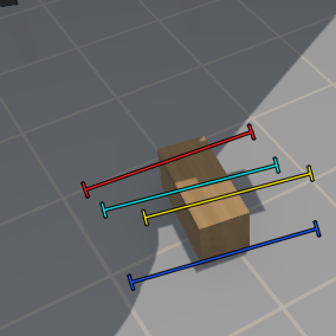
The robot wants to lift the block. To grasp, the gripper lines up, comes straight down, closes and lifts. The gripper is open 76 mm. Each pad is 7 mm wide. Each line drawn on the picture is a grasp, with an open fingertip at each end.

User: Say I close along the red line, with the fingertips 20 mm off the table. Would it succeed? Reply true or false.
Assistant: true
